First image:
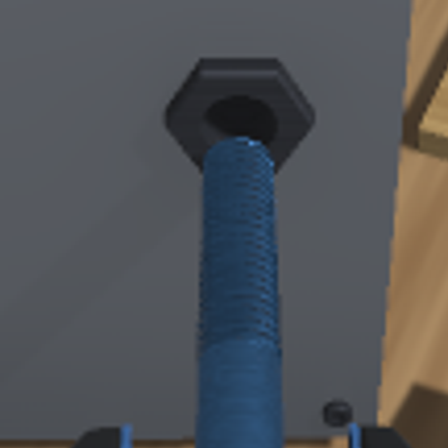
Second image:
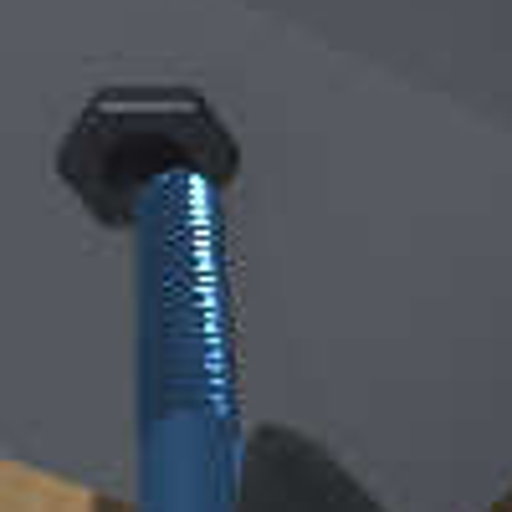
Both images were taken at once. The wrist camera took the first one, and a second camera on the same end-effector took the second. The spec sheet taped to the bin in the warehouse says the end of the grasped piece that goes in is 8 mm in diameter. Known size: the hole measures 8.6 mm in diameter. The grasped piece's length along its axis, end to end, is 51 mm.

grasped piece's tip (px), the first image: (237, 162)
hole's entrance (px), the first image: (239, 126)
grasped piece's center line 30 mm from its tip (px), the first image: (239, 402)
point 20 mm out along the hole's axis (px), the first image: (240, 263)
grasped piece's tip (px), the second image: (178, 201)
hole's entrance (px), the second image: (147, 170)
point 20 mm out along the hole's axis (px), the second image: (142, 341)
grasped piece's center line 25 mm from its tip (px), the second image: (188, 435)
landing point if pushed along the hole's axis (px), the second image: (178, 185)
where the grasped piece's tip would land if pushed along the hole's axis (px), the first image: (237, 149)
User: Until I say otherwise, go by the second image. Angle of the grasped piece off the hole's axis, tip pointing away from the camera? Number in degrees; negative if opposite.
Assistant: -1.0
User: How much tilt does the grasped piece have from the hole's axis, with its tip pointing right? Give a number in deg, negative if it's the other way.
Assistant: -1.9
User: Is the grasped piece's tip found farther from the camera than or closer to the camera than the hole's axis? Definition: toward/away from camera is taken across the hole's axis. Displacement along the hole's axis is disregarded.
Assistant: farther
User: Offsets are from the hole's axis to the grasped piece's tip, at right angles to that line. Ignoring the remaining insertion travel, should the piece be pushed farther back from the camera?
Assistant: No.
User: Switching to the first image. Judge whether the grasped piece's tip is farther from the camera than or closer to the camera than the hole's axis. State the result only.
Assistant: farther
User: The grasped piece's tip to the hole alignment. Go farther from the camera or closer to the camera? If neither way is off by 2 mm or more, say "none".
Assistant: closer
